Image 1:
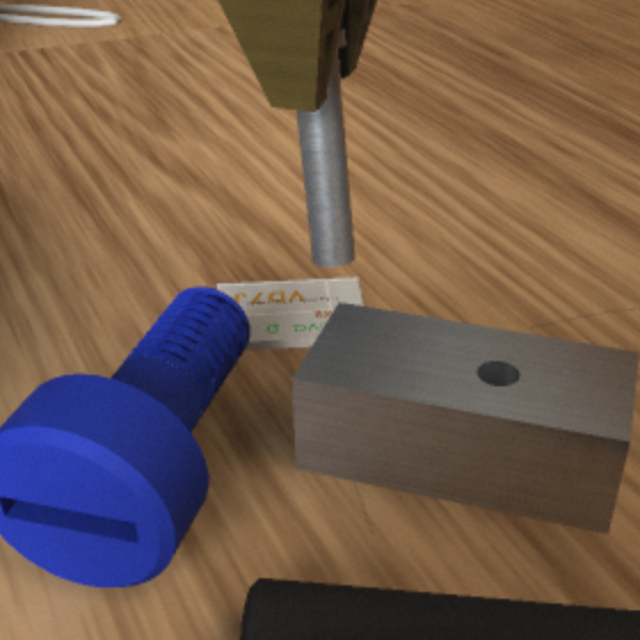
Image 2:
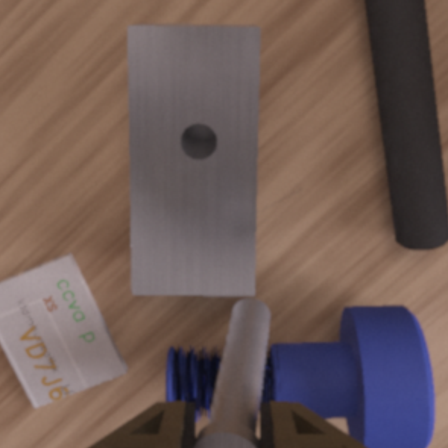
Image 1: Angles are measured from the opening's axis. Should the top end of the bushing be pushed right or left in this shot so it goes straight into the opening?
Right.
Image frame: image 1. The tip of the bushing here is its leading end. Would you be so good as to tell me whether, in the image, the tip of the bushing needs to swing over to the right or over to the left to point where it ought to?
It needs to swing 6° over to the left.
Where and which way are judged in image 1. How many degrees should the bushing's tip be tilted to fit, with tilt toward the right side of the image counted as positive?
-6°
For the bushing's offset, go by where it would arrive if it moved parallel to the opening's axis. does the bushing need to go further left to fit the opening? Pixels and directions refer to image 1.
no
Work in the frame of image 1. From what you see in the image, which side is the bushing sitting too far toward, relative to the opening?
The left
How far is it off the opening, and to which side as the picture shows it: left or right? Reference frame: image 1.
26.4 mm to the left
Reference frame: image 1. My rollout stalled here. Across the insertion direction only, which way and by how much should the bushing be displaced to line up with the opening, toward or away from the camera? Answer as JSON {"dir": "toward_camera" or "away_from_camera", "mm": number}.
{"dir": "away_from_camera", "mm": 4.3}
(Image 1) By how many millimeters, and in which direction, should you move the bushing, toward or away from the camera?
4.3 mm away from the camera
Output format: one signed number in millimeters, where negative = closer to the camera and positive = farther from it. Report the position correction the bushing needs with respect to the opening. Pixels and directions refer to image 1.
4.3
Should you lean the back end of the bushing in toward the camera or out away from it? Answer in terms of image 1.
toward
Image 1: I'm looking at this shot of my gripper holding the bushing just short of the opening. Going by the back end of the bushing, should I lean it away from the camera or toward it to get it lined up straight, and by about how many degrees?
Toward the camera, 9°
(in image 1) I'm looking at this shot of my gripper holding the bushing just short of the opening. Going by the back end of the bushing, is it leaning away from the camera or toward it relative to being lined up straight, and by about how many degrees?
Away from the camera, 9°
